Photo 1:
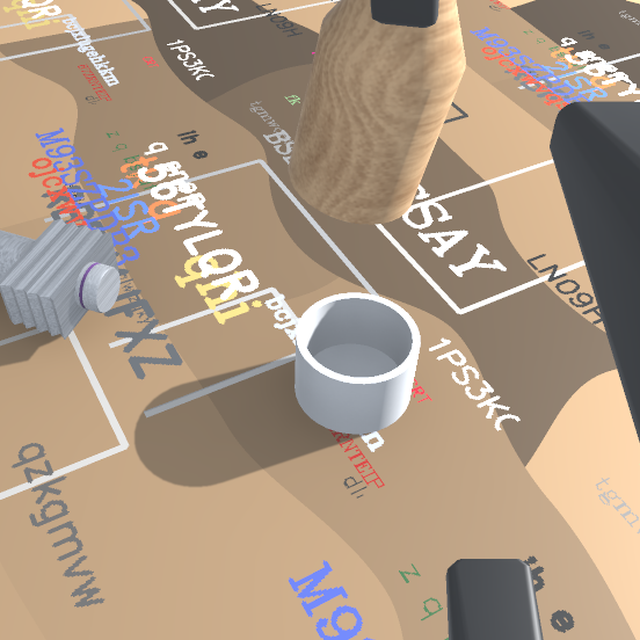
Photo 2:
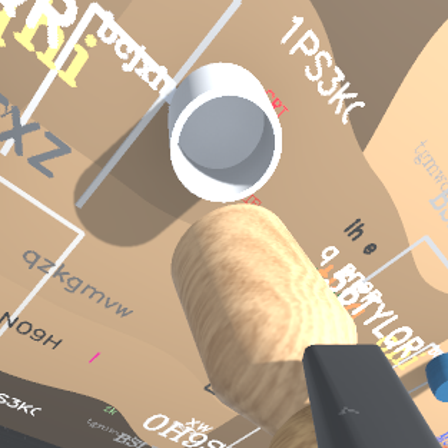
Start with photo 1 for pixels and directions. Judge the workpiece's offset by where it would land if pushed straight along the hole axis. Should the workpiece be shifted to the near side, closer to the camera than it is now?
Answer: No

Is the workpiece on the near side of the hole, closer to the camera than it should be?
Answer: Yes

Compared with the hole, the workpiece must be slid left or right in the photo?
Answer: Right

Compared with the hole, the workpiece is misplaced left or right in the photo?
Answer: Left

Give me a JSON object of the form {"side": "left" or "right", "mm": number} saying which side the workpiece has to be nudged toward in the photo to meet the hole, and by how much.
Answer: {"side": "right", "mm": 5}

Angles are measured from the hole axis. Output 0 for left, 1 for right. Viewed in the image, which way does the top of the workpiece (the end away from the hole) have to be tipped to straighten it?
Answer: 0

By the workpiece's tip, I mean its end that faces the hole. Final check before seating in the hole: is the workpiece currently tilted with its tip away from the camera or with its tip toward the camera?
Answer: It is tilted with its tip 2° away from the camera.

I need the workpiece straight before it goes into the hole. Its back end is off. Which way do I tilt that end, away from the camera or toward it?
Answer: Away from the camera.
